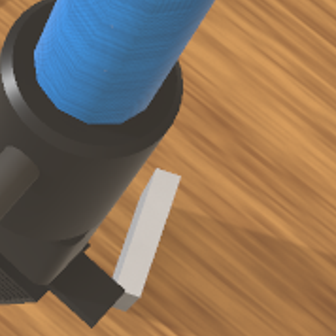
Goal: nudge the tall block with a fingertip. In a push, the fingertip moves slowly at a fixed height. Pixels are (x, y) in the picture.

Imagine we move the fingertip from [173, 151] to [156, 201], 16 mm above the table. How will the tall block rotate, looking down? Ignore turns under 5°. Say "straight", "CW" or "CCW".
straight
